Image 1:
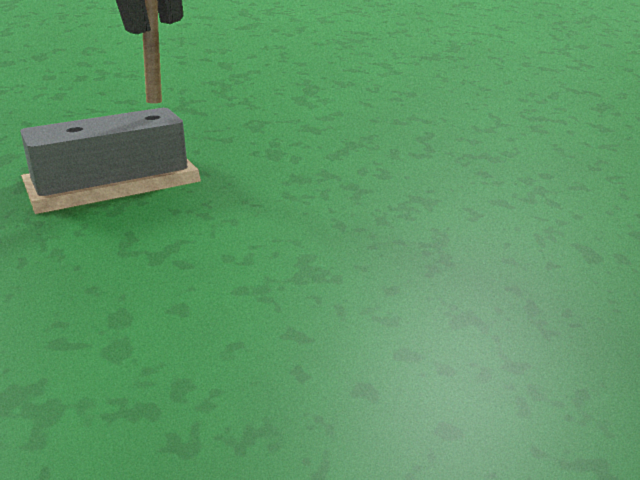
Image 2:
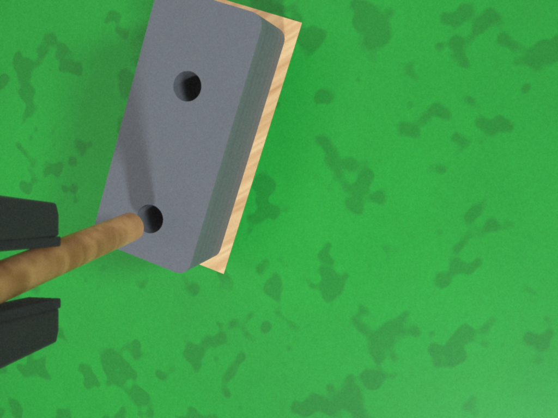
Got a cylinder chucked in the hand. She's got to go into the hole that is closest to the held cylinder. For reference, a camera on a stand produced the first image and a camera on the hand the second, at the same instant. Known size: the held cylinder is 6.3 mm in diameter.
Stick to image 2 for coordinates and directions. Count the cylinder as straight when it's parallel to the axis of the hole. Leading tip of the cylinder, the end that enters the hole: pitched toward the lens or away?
Toward the lens

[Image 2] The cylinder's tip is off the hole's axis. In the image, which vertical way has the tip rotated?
Up

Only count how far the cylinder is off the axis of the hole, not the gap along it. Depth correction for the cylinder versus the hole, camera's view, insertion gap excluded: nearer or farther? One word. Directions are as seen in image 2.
nearer
